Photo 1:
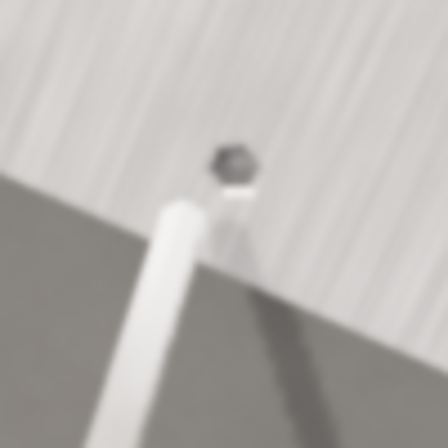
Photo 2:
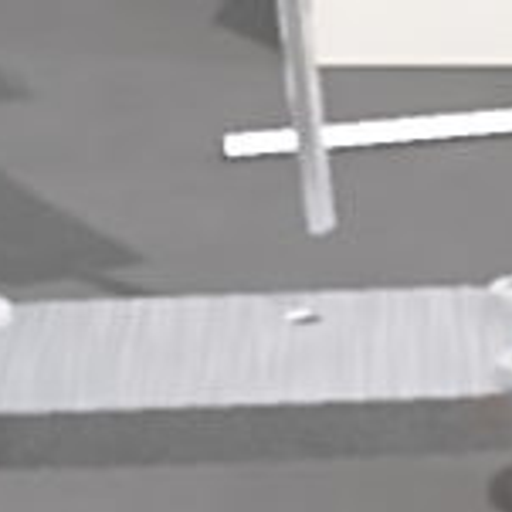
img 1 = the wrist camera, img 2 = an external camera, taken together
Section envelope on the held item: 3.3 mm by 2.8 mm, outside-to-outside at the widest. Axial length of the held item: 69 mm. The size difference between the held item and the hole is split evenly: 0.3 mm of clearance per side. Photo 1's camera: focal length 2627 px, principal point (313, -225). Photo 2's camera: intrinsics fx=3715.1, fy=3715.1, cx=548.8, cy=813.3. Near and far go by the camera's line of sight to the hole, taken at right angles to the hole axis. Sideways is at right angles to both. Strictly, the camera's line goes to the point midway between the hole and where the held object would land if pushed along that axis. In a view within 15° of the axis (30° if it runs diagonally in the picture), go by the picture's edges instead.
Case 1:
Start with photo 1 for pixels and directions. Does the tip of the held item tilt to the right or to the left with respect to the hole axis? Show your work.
Tip at (184, 219)
20 mm back along its center line: (139, 362)
If it were straight, that would be at (120, 364)
The difference has a component of 17.0 px to the right
At about 15.67 px/mm, that's 17.0 / 15.67 = 1.1 mm
Its tail end leans asin(1.1 / 20) = 3° that way, so its tip points to the left
Answer: Left

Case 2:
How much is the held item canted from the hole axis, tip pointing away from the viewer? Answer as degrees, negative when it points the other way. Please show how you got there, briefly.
Tip at (184, 219)
20 mm back along its center line: (139, 362)
If it were straight, that would be at (120, 364)
The difference has a component of 8.7 px toward the viewer
At about 13.48 px/mm, that's 8.7 / 13.48 = 0.6 mm
Its tail end leans asin(0.6 / 20) = 2° that way, so its tip points away from the viewer
Answer: 2

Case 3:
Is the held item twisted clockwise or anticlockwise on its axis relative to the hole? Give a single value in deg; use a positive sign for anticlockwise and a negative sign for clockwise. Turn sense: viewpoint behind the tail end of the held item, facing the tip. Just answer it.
21
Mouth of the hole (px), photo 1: (233, 169)
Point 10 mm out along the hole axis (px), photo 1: (207, 232)
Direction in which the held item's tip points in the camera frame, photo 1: [0.09, -0.30, 0.95]
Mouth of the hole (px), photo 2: (306, 317)
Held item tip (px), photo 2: (319, 228)
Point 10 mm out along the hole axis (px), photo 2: (301, 225)
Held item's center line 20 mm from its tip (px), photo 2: (298, 41)
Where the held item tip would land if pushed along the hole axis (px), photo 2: (324, 316)
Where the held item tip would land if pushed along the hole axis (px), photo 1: (210, 159)
